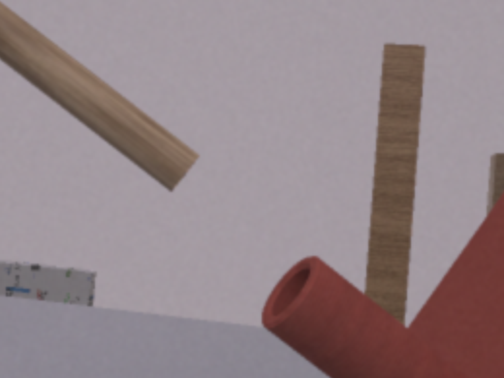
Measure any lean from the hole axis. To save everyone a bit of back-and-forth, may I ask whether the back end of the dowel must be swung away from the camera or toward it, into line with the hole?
Toward
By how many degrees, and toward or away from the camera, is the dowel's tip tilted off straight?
11.1 degrees, toward the camera.
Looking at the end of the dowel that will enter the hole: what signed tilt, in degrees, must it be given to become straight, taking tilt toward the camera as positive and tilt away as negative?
-11.1°
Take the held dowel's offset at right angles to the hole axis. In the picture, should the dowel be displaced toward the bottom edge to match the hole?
Yes
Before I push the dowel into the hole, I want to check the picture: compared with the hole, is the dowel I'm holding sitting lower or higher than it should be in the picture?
higher
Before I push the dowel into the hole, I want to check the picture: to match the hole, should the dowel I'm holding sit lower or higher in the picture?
lower
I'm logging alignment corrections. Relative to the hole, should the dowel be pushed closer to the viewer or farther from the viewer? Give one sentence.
It should be pushed closer to the viewer.
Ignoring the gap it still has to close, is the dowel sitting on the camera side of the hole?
No
